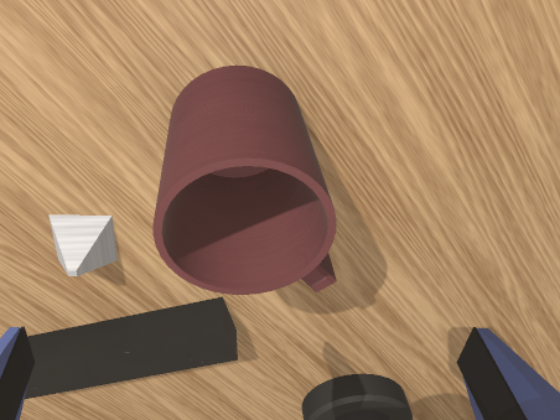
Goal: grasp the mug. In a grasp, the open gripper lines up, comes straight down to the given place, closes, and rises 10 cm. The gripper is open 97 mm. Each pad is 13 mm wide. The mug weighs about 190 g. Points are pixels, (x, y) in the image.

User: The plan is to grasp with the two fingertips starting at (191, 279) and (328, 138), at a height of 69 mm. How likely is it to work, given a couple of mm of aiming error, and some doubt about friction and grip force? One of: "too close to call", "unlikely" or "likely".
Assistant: likely
